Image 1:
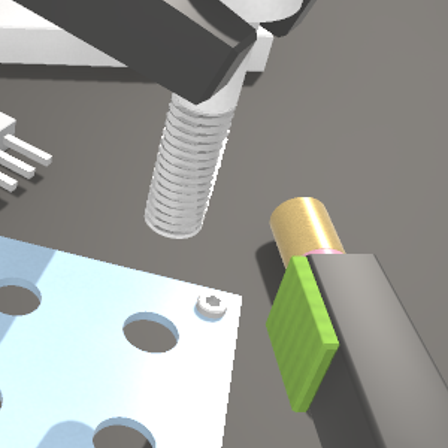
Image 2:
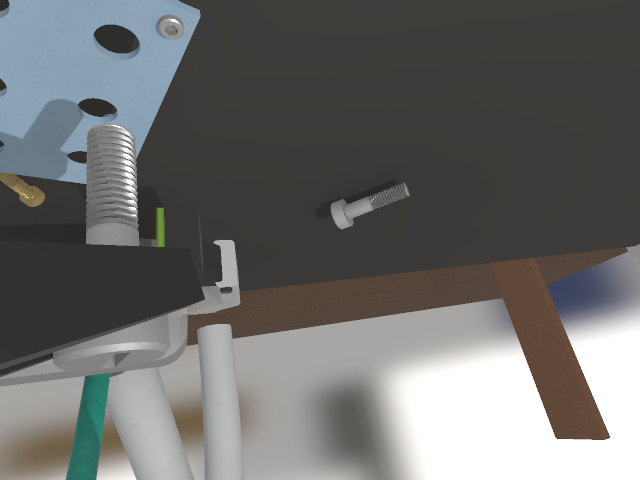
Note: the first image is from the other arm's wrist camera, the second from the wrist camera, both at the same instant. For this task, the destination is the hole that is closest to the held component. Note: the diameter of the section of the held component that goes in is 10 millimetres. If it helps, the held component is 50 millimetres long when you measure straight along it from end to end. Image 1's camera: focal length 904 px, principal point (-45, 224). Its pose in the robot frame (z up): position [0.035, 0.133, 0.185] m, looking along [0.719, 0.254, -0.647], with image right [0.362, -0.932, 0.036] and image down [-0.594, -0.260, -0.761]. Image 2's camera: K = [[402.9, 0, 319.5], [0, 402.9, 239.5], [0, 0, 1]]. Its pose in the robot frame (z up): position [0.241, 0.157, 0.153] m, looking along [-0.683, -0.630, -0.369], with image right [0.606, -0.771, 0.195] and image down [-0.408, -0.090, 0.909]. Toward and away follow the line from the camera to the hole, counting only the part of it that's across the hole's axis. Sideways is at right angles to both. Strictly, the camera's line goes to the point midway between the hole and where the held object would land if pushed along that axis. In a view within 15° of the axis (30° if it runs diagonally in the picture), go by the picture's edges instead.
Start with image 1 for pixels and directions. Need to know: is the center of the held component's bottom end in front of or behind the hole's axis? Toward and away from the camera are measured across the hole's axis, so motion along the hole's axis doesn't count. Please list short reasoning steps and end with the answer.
Image 1: leading end at (172, 221), hole at (150, 331)
Image 2: leading end at (111, 136), hole at (117, 43)
Let g be the gap along the axis, d the offset away from image 1's camera, and s the offset to the right in image 1
s ≈ -1.1 mm
In image 1 it looks 19.0 mm out along the axis: 0.71 g + 0.71 d = 19.0
In image 2 it looks 19.9 mm out along the axis: 0.67 g - 0.73 d + 0.16 s = 19.9
Solving: g = 28.3 mm, d = -1.5 mm
So: In front
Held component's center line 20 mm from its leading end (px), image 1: (198, 122)
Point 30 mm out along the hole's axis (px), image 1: (182, 210)
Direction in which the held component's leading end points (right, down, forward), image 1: [-0.04, 0.77, 0.64]
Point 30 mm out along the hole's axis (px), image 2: (118, 139)
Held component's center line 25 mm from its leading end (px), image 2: (113, 235)
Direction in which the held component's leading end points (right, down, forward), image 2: [-0.20, -0.91, 0.37]
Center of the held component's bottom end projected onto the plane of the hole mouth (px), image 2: (111, 45)
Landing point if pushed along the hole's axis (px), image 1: (143, 335)
